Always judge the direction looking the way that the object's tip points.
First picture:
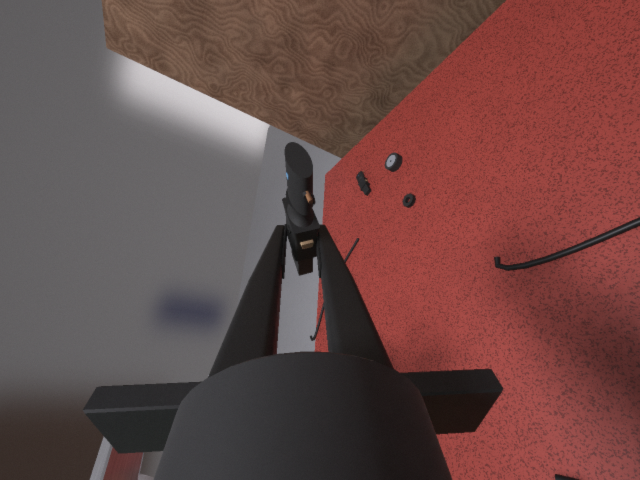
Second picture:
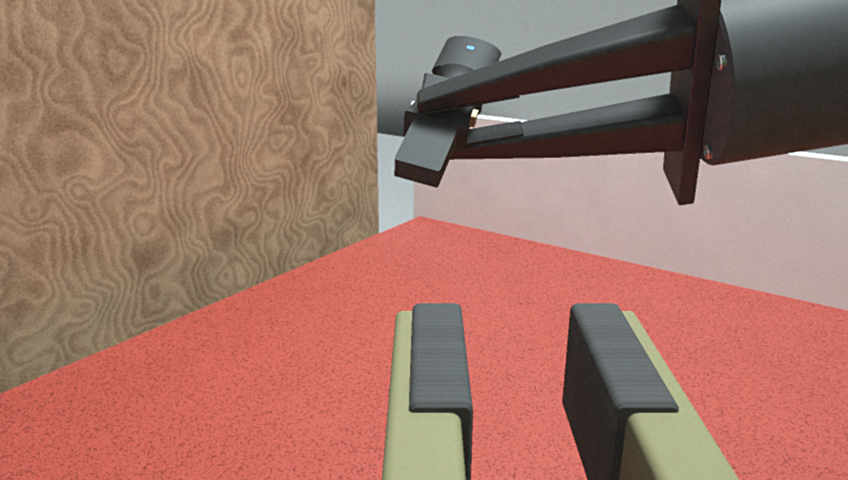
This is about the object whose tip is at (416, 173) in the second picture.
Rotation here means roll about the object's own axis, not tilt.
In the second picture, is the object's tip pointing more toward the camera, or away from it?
Toward
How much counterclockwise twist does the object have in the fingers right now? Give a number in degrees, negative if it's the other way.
15.3
